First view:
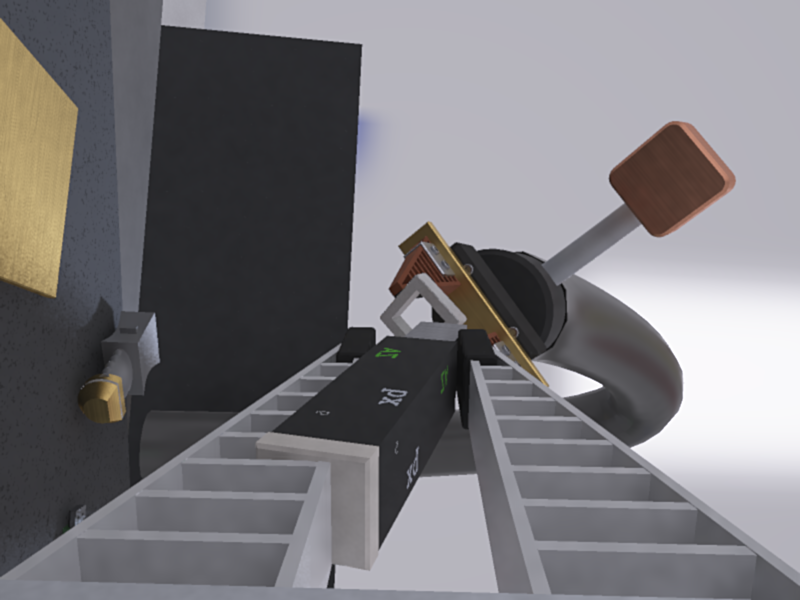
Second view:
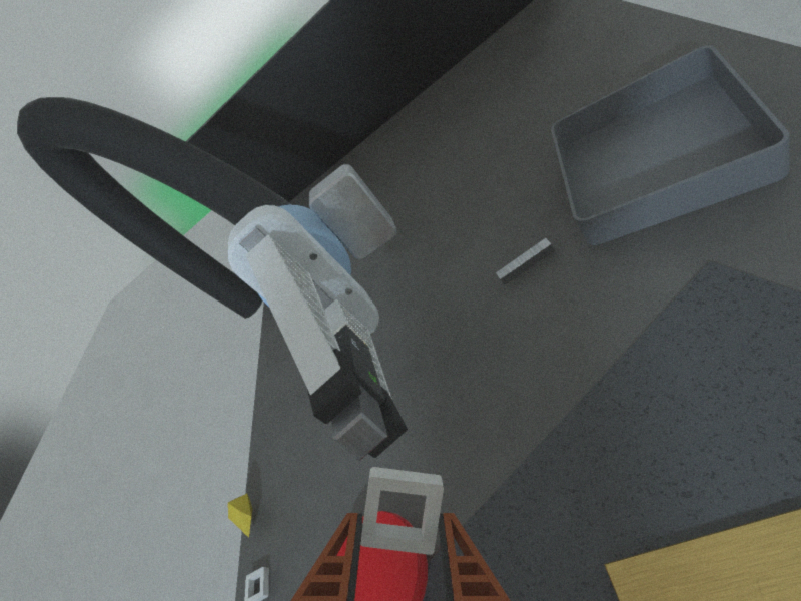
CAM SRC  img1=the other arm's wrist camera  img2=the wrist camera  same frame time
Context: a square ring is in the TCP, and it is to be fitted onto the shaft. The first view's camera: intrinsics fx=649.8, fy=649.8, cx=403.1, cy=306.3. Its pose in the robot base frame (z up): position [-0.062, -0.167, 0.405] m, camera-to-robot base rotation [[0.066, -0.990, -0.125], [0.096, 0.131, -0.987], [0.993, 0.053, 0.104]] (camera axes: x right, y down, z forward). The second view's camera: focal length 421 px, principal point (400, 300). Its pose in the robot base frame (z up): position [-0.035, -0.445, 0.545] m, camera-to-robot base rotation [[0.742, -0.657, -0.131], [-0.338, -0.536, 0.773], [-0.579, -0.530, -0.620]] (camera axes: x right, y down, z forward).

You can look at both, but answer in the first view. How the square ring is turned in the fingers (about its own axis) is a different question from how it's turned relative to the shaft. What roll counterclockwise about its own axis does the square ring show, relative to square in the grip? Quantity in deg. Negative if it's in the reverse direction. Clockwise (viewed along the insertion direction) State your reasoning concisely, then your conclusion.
Across its leading end, its midline runs from (396, 296) to (439, 343)
Square in the fingers, that would run from (399, 293) to (436, 346)
So it's rolled about 8° clockwise
=> -8
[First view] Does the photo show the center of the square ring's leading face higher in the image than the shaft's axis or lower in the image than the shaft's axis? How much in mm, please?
higher, 1.6 mm
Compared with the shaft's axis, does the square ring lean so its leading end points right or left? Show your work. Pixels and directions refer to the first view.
Leading end at (417, 319)
10 mm back along its center line: (431, 315)
If it were straight, that would be at (425, 313)
The difference has a component of 6.5 px right
At about 2.83 px/mm, that's 6.5 / 2.83 = 2.3 mm
Its back end leans asin(2.3 / 10) = 13° that way, so its leading end points left
=> left
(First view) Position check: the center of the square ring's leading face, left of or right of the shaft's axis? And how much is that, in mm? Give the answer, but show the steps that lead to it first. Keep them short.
Leading end at (417, 319), shaft at (444, 344)
Gap along the axis ≈ 22.4 mm
Pushed straight on, it lands at (399, 336)
Its miss has a component of 45.0 px left
Scale that way ≈ 3.29 px/mm
Offset = 45.0 / 3.29 = 13.7 mm
=> left, 13.7 mm
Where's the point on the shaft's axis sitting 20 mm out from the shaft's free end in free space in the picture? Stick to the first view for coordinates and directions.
(457, 328)
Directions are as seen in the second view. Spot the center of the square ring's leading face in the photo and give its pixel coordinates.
(401, 503)
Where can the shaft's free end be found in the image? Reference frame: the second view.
(361, 438)
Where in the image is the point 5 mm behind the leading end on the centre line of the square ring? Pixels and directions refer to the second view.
(401, 513)
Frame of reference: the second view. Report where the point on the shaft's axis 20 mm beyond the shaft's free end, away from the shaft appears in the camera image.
(367, 476)
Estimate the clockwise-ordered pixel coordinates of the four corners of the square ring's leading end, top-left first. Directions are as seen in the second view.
(370, 465), (441, 474), (431, 541), (361, 532)
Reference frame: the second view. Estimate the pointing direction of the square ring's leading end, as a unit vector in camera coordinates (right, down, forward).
[-0.01, -0.10, 1.00]
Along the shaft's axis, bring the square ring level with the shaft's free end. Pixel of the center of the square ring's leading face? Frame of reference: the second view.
(389, 459)
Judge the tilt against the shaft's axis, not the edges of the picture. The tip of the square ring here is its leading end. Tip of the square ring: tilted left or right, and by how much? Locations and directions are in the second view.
Right by 8°
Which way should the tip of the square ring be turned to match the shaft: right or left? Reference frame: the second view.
Left
